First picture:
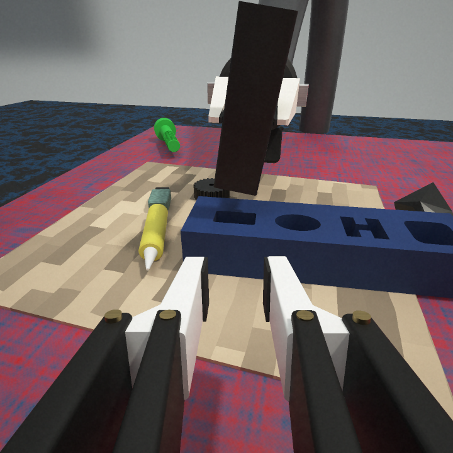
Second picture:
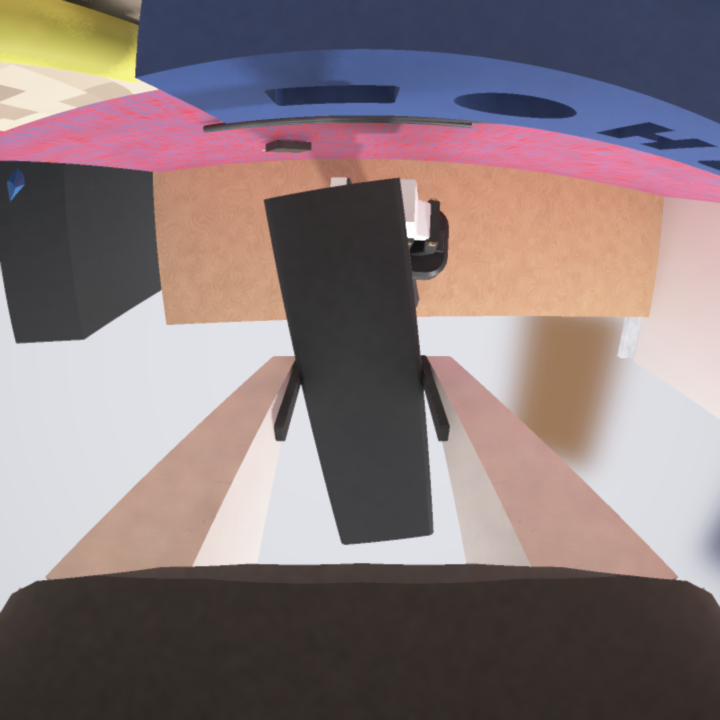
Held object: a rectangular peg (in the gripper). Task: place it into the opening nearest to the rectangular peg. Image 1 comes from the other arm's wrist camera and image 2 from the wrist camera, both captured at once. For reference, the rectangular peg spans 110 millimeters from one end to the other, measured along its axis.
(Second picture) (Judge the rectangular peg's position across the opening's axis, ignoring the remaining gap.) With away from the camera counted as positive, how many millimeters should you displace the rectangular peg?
3.1 mm

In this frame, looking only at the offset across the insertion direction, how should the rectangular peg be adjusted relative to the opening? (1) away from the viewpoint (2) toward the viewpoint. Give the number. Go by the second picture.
1

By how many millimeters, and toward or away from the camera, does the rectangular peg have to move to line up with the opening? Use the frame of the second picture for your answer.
3.1 mm away from the camera.

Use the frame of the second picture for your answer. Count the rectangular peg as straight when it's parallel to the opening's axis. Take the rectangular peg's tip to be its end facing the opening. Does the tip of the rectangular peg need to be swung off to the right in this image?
Yes.

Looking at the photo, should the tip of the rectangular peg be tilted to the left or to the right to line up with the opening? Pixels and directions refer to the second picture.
To the right.

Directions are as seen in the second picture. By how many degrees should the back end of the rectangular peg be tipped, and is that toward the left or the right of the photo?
8°, toward the left.
